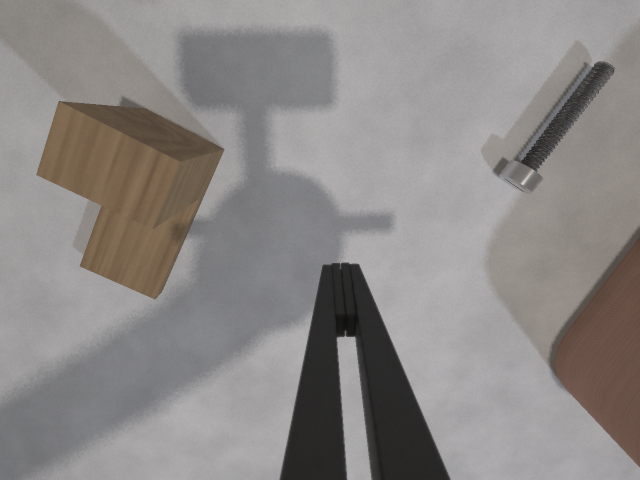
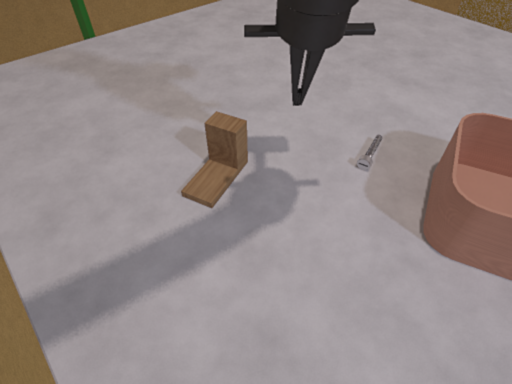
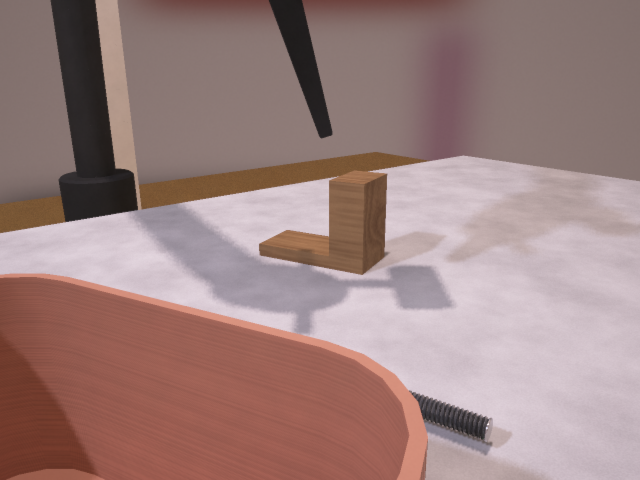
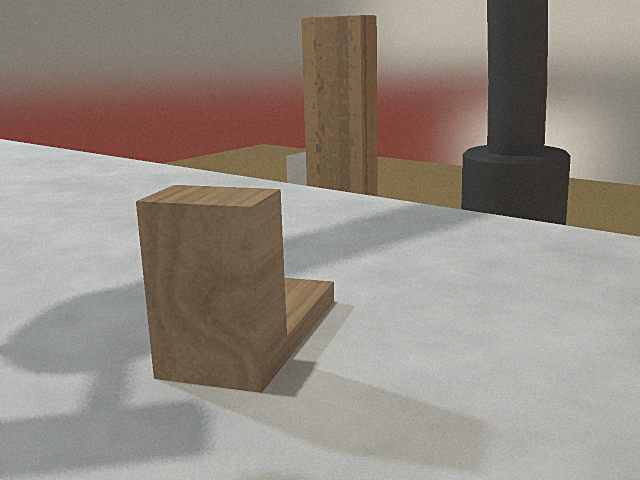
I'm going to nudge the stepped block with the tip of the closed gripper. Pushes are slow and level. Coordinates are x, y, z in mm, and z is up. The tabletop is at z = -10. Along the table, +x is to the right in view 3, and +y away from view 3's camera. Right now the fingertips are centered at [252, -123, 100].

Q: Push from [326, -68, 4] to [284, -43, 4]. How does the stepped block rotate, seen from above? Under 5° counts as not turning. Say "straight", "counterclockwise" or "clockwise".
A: straight
